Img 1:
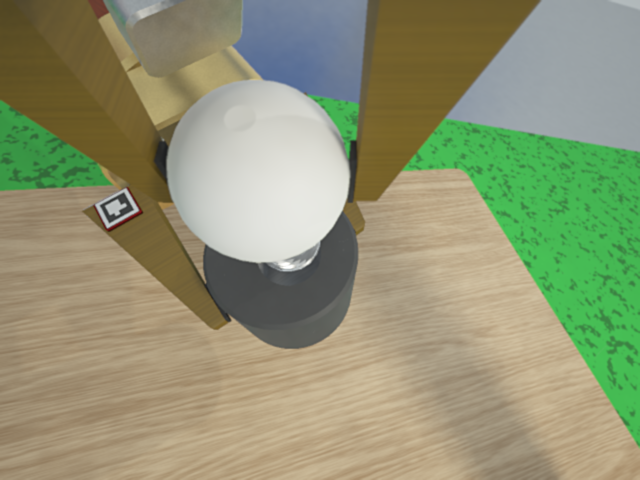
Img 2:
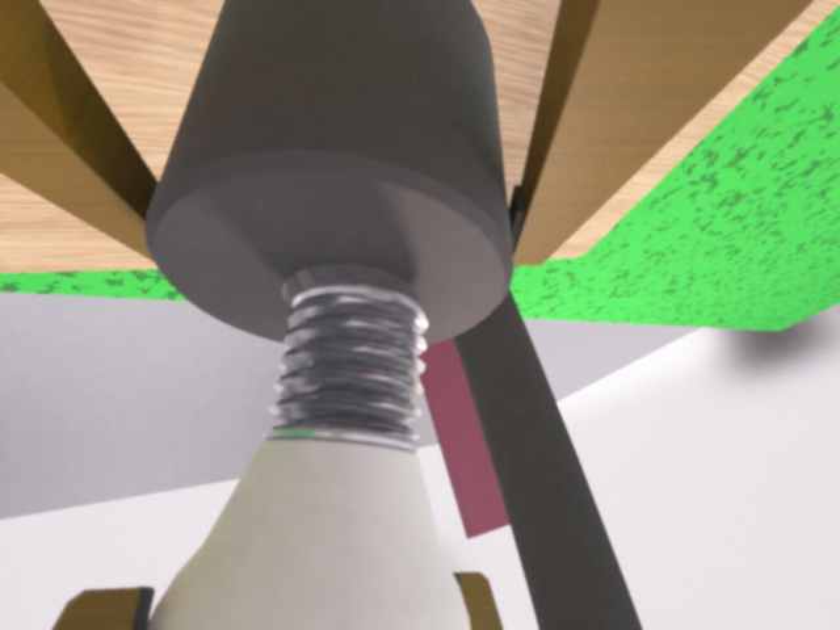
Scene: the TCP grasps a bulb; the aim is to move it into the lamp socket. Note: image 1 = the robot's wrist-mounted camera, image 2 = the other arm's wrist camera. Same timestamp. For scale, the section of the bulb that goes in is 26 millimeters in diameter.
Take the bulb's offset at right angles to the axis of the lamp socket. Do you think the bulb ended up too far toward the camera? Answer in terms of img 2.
Yes
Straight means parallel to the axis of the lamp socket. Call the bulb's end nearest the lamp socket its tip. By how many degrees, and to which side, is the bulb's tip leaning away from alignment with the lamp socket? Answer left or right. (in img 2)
3 degrees, right
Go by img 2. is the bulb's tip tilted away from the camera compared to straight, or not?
no
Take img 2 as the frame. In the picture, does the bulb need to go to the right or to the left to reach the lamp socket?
It needs to go to the left.
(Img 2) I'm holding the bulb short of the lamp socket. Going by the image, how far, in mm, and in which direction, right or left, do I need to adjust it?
1.9 mm, left
